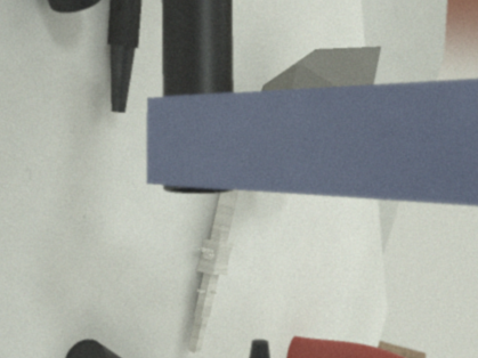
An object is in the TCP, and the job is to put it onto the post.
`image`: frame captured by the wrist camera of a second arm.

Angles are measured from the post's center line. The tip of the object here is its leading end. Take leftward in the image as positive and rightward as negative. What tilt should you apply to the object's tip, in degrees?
2°
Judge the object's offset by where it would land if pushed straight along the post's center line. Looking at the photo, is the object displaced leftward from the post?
Yes
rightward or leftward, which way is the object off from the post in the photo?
leftward
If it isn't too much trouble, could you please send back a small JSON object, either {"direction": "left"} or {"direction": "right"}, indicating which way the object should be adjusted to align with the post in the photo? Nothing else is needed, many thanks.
{"direction": "right"}
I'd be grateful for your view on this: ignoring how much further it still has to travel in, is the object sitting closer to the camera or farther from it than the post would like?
farther
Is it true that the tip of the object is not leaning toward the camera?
No
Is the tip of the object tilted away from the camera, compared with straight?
No
